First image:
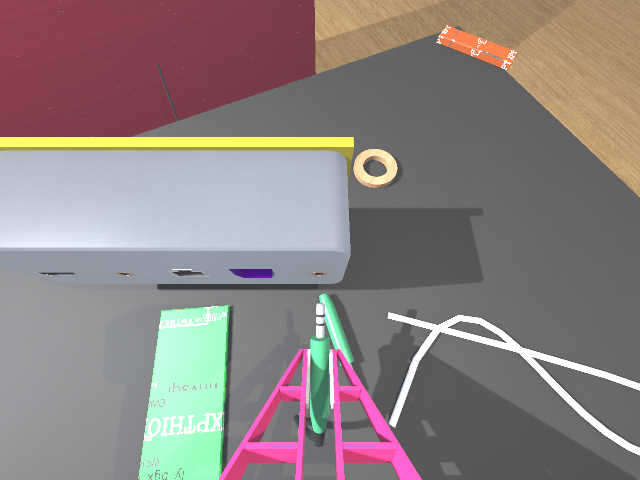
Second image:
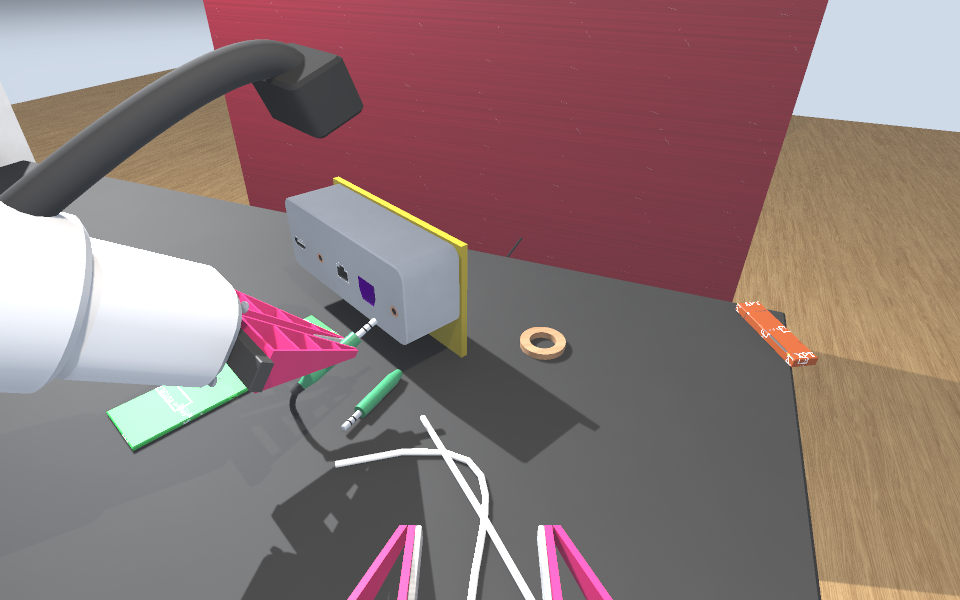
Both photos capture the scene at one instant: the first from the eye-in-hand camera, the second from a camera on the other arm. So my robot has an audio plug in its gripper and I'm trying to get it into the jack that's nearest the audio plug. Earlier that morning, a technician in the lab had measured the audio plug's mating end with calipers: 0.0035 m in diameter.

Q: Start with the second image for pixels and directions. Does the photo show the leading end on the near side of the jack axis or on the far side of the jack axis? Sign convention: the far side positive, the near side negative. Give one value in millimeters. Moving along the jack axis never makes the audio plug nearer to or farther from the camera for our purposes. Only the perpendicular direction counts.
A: -0.7

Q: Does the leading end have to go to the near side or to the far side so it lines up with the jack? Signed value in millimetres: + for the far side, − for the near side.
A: +0.7

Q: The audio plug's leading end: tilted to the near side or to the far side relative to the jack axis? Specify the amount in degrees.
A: 15° to the near side

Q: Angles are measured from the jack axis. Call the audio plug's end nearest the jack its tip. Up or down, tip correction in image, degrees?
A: Down 17°

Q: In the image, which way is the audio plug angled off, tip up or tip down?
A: Tip up
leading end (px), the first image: (320, 303)
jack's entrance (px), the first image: (319, 273)
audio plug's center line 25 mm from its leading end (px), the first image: (319, 364)
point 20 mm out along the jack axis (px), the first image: (319, 323)
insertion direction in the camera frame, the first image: [0.00, -0.93, 0.37]
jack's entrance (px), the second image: (394, 311)
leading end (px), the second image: (376, 319)
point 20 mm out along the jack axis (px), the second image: (363, 325)
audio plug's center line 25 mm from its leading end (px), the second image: (341, 350)
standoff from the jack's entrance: 12.4 mm
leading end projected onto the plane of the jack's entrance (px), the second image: (394, 311)
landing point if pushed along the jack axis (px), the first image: (320, 273)
